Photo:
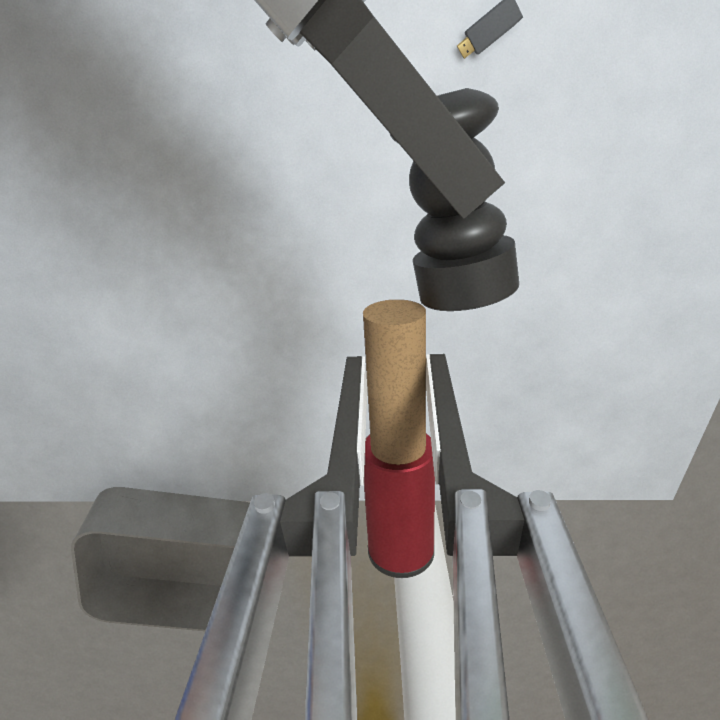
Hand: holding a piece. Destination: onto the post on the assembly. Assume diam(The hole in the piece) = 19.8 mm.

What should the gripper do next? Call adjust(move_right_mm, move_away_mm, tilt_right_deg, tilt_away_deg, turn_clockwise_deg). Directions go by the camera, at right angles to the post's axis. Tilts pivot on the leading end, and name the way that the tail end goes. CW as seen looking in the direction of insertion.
adjust(-22.9, -8.7, 10, -2, 0)
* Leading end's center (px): (468, 291)
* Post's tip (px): (394, 311)
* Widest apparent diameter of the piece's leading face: 100 px
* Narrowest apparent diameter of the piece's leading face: 34 px
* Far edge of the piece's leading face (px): (466, 276)
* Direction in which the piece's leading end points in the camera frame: [0.23, 0.88, 0.42]
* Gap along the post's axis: 3 mm
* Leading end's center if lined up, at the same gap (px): (394, 302)
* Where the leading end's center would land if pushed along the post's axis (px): (468, 300)
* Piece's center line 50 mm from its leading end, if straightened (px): (476, 116)
